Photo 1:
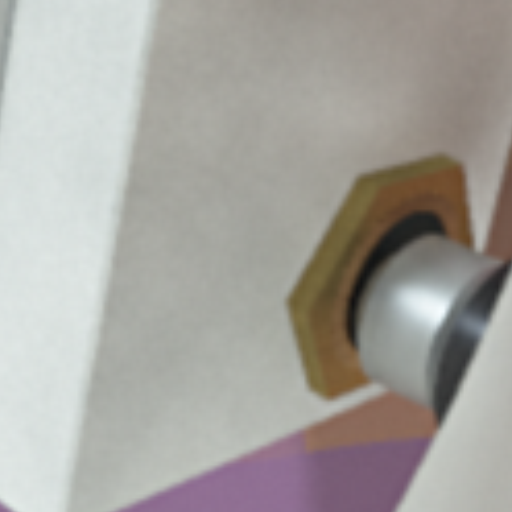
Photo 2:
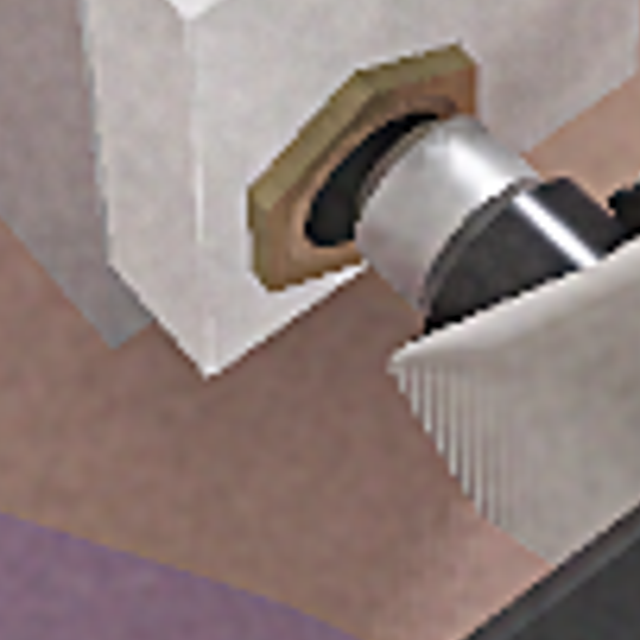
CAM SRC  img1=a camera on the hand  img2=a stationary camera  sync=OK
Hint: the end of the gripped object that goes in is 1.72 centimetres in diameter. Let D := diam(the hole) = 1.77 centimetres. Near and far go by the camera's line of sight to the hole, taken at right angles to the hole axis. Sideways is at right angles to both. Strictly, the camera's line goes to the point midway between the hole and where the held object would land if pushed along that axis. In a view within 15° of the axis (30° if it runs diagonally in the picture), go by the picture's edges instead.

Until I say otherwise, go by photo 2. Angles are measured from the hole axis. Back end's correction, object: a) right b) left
b
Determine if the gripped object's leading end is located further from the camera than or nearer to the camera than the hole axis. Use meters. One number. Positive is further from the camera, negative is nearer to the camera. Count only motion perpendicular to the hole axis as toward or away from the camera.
-0.0048
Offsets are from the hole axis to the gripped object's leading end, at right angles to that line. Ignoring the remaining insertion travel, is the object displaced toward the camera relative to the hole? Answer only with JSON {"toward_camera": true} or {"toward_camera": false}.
{"toward_camera": true}
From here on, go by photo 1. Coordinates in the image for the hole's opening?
[397, 281]
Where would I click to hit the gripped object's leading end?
[393, 301]
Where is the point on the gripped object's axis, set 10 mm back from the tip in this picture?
[466, 335]
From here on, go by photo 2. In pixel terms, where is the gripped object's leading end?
[402, 171]
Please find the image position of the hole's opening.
[374, 179]
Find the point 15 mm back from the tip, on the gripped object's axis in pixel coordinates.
[511, 272]
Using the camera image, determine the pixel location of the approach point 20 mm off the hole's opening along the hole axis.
[507, 322]
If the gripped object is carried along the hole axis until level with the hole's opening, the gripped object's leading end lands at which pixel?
[378, 146]
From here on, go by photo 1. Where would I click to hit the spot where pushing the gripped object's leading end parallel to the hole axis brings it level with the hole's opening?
[368, 287]
